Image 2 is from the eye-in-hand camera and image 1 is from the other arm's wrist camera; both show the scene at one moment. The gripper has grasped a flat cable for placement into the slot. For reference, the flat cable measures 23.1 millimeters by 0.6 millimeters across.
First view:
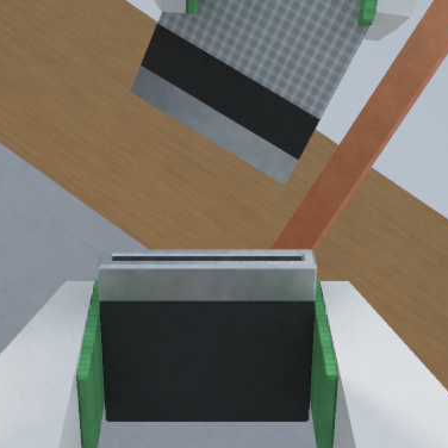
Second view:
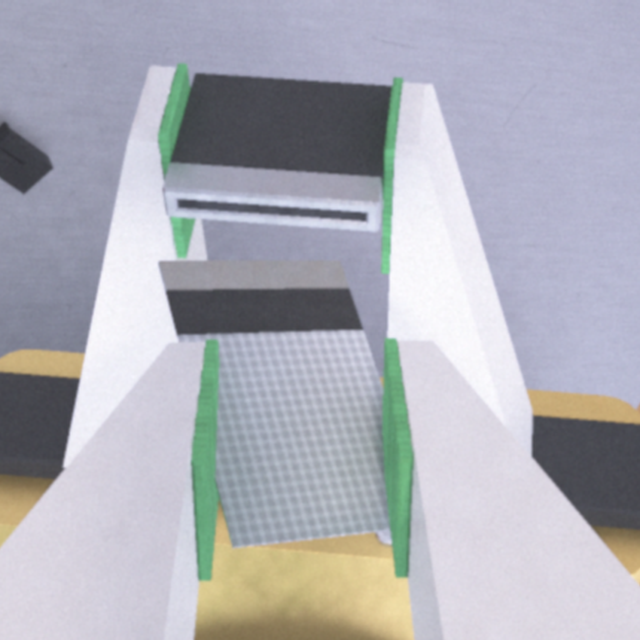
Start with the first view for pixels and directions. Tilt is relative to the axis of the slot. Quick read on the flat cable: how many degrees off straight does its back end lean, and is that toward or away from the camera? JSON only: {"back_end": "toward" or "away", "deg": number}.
{"back_end": "toward", "deg": 12}

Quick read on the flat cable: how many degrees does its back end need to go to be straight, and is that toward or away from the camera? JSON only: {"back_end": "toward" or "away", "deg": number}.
{"back_end": "away", "deg": 12}

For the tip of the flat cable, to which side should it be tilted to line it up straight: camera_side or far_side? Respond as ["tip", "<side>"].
["tip", "camera_side"]

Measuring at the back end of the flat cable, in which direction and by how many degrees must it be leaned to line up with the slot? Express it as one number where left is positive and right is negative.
+22°

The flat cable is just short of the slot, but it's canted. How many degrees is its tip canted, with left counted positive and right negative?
+22°

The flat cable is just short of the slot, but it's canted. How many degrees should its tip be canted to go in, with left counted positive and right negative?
-22°

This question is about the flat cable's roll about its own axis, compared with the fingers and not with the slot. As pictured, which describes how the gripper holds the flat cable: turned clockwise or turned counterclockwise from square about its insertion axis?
It's held turned clockwise from square.

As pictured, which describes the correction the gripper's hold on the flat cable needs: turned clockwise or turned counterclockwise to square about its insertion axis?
It needs to be turned counterclockwise.

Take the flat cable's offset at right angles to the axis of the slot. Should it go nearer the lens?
Yes

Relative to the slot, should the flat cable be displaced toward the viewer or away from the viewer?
Toward the viewer

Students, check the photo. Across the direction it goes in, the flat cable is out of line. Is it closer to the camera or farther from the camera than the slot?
Farther

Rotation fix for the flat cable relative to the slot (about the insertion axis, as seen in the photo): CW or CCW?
CCW
